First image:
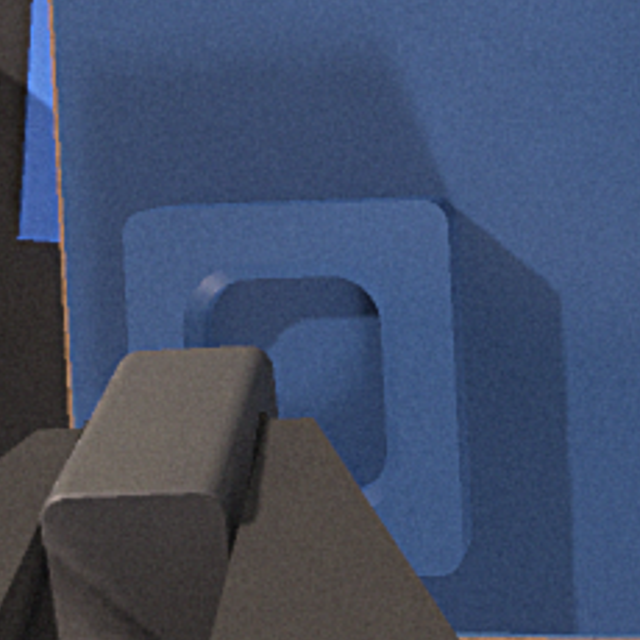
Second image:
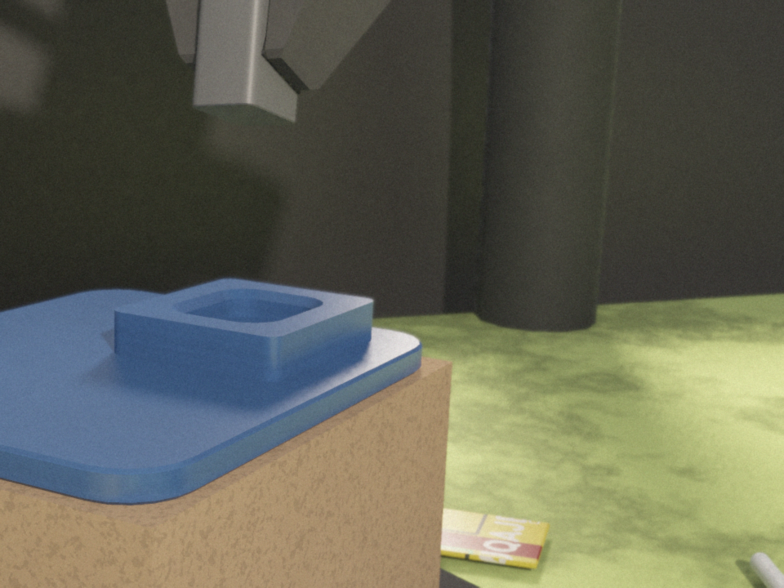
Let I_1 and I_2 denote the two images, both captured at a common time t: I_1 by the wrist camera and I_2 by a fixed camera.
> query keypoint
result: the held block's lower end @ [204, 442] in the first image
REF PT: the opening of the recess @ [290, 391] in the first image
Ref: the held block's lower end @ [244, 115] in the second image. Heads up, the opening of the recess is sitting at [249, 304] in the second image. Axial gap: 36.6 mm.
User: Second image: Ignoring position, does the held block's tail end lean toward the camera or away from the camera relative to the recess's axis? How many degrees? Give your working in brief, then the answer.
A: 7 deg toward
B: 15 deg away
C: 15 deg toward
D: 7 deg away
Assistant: If it were straight, the held block would be seen about 86° from end-on
It's seen about 101° from end-on
Its tail end leans 101 - 86 = 15° away from the camera, so its leading end points toward the camera
Final answer: B
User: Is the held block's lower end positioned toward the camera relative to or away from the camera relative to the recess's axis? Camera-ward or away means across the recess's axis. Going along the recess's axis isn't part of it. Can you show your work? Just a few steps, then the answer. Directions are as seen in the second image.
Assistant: The second image: leading end at [244, 115], recess at [249, 304]
The first image: leading end at [204, 442], recess at [290, 391]
Let g be the gap along the axis, d the offset away from the second image's camera, and s the offset to the right in the second image
s ≈ -1.7 mm
In the second image it looks 35.5 mm out along the axis: 0.98 g + 0.21 d = 35.5
In the first image it looks -1.1 mm across the axis (down is positive): 1.0 d - 0.06 s = -1.1
Solving: g = 36.5 mm, d = -1.2 mm
Final answer: Toward
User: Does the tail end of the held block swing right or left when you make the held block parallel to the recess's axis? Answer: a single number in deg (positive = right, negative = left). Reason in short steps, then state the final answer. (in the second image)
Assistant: Leading end at [244, 115]
20 mm back along its center line: [252, 11]
If it were straight, that would be at [247, 6]
The difference has a component of 5.2 px right
At about 5.39 px/mm, that's 5.2 / 5.39 = 1.0 mm
Its tail end leans asin(1.0 / 20) = 3° that way, so its leading end points left
Final answer: -3
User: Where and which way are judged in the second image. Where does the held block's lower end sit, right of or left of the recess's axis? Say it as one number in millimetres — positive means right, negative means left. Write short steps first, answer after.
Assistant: Leading end at [244, 115], recess at [249, 304]
Gap along the axis ≈ 36.6 mm
Pushed straight in, it lands at [240, 305]
Its miss has a component of 8.9 px left
Scale that way ≈ 5.17 px/mm
Offset = 8.9 / 5.17 = 1.7 mm
Final answer: -1.7
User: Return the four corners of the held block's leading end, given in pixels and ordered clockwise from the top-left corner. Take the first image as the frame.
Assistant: [115, 351], [271, 343], [290, 531], [139, 537]
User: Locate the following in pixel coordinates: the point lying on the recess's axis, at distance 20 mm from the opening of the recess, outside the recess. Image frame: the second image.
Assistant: [251, 203]
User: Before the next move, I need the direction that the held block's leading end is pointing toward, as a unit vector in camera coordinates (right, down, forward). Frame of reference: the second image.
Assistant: [-0.07, 1.00, -0.06]
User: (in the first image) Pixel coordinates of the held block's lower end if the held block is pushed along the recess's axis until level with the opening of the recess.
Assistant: [296, 373]
